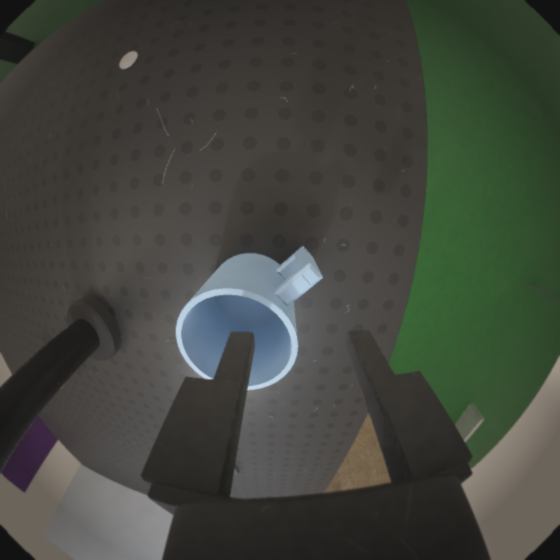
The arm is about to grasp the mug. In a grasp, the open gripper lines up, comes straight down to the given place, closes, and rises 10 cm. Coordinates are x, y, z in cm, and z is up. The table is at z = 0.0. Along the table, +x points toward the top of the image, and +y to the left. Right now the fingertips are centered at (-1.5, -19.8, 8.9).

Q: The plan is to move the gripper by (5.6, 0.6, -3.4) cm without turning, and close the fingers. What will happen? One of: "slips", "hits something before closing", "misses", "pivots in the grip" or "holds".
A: misses

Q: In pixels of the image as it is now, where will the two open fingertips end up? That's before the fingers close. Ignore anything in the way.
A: (248, 231) and (332, 231)
